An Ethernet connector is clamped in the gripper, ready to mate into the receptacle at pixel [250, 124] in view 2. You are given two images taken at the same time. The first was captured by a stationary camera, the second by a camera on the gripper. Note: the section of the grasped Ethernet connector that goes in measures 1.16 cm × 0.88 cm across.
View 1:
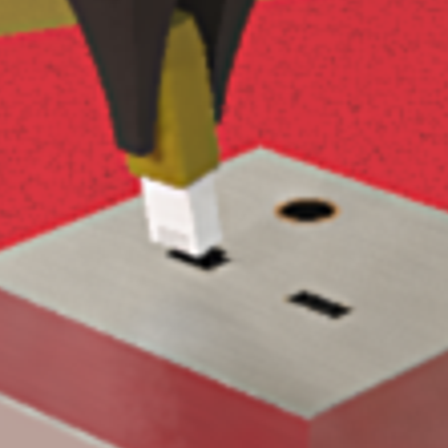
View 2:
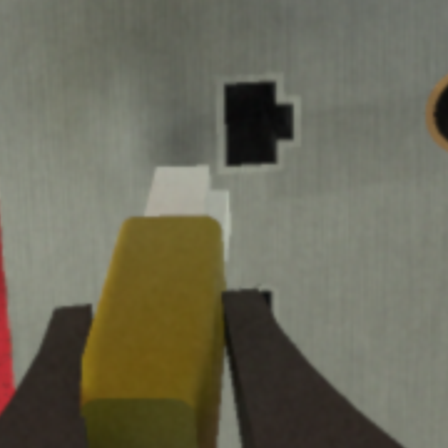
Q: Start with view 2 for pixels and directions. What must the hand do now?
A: Tilt the Ethernet connector's tail end 9° right and 2° farther from the camera, pivoting on its leading end. Move the Ethernet connector 10.5 mm right and 5.3 mm closer to the camera. Then guide it straight in.
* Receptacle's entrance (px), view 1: (198, 257)
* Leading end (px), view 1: (187, 240)
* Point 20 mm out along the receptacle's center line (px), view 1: (195, 159)
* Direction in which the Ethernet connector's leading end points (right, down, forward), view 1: [0.14, 0.85, 0.51]
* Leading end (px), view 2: (185, 207)
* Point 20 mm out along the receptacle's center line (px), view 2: (272, 196)
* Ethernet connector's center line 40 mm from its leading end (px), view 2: (148, 420)
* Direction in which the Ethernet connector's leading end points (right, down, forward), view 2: [0.09, -0.25, 0.96]
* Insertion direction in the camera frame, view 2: [-0.06, -0.26, 0.96]
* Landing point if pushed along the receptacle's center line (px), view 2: (181, 176)
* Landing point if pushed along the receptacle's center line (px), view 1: (188, 283)
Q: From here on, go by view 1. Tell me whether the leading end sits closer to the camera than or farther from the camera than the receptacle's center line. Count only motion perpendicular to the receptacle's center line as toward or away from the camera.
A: Closer
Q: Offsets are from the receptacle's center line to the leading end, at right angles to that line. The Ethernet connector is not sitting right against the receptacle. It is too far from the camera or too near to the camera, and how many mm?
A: Too near to the camera, by 11.6 mm.
